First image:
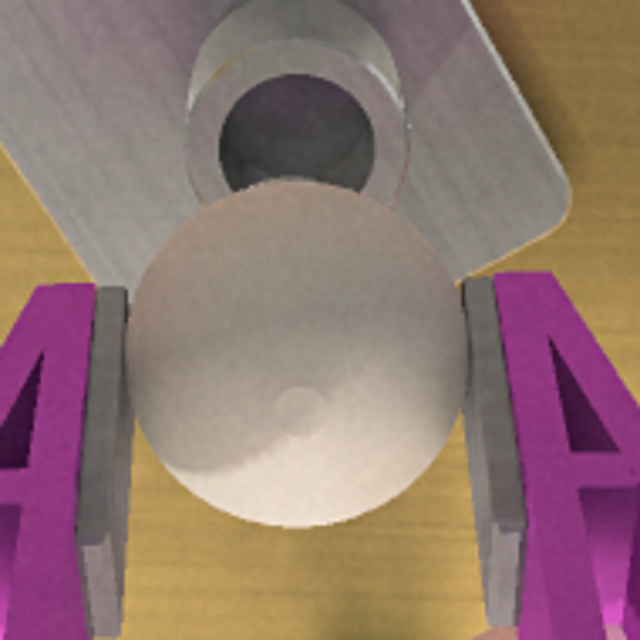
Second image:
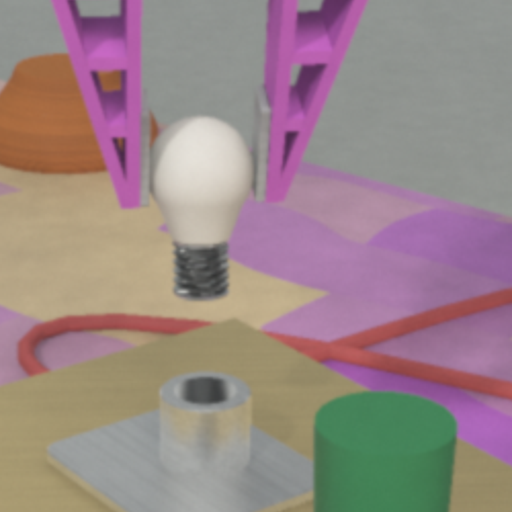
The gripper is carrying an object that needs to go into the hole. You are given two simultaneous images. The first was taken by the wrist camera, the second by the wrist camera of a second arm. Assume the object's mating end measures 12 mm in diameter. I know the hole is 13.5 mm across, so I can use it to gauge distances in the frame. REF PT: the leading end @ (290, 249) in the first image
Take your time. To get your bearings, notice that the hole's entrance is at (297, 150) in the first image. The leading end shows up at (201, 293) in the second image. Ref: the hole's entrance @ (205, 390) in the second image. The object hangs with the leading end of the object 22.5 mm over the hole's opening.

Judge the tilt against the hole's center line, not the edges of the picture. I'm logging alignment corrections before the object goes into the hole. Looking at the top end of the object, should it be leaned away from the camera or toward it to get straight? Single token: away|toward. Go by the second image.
toward

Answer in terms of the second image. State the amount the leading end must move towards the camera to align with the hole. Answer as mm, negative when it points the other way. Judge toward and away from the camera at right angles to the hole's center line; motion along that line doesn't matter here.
-0.6

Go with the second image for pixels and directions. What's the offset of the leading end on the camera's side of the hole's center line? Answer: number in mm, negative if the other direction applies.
0.6

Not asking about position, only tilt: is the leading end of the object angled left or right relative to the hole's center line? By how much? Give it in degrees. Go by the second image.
0 degrees
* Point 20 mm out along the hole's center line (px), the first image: (301, 231)
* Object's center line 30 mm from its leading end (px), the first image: (298, 376)
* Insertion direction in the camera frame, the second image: [-0.01, 0.88, 0.47]
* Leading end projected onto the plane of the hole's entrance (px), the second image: (201, 391)
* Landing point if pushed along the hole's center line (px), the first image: (287, 155)

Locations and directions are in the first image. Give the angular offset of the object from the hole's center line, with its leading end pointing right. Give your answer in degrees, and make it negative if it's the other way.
0

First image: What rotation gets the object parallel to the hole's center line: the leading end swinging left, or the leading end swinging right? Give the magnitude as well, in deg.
0 degrees
